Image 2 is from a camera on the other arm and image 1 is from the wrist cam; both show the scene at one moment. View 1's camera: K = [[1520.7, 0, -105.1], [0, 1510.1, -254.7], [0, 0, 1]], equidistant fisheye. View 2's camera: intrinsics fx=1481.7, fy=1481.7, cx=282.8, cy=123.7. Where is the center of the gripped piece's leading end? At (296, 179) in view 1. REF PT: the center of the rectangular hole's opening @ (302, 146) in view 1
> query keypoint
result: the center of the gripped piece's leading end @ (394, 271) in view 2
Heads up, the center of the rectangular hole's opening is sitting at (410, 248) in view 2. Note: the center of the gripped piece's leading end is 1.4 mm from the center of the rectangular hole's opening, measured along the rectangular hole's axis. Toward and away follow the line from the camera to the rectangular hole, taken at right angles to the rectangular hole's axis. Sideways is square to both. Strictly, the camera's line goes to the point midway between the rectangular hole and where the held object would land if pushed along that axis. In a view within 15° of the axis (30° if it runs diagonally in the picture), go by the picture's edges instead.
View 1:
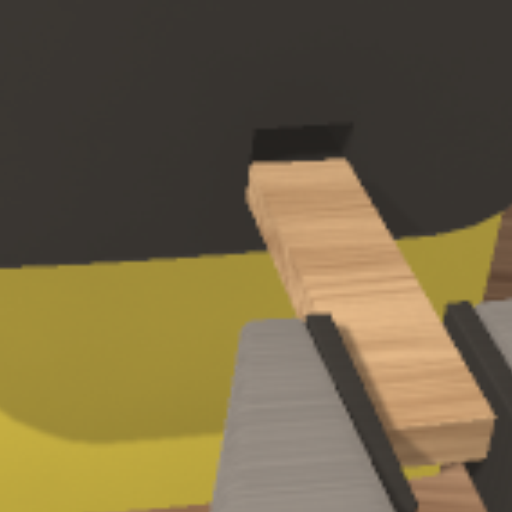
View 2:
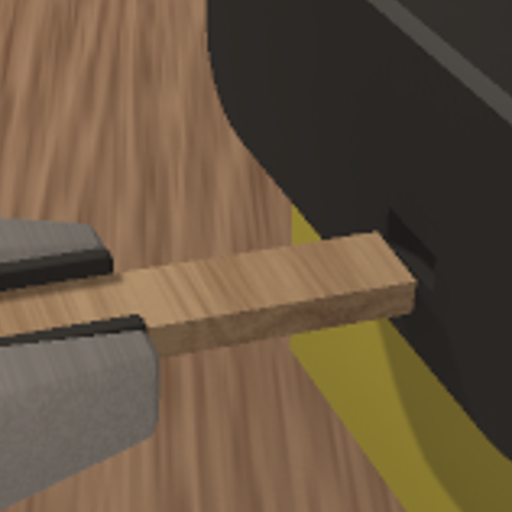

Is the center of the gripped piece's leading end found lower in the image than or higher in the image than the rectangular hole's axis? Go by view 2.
Lower
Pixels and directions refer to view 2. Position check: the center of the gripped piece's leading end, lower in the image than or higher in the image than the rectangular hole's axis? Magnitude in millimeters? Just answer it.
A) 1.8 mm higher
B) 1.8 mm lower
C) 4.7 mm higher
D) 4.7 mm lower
B
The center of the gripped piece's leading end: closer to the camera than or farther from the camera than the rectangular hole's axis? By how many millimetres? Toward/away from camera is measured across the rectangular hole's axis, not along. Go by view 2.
2.3 mm farther
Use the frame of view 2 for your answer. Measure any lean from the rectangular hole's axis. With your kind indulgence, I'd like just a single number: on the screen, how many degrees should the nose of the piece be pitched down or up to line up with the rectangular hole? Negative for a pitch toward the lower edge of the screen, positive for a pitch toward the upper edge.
+4.9°
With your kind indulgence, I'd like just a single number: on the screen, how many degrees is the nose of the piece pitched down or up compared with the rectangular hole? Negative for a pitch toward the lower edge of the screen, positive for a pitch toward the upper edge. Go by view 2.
-4.9°
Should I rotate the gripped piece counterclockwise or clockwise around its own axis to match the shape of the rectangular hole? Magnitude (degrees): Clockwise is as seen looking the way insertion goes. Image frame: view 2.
0.0 degrees
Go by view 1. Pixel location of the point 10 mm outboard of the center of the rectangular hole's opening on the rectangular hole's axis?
(333, 202)
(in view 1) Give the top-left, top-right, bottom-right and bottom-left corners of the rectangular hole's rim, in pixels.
(254, 129), (354, 122), (348, 161), (249, 169)
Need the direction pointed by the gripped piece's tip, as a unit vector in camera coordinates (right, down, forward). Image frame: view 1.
[0.00, -0.21, 0.98]
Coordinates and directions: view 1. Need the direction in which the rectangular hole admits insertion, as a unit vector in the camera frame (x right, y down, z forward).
[-0.05, -0.27, 0.96]
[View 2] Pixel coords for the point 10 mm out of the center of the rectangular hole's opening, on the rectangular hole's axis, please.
(321, 272)
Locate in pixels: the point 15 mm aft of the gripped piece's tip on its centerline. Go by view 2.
(257, 294)
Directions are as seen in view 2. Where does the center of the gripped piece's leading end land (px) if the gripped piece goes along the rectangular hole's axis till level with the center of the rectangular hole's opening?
(406, 268)
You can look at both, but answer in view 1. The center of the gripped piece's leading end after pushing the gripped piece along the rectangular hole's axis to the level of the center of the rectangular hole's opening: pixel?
(292, 172)
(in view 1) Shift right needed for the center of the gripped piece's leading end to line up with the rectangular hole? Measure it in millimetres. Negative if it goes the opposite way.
2.0
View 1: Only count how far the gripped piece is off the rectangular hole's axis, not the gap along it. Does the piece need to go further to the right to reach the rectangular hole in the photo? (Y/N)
Y
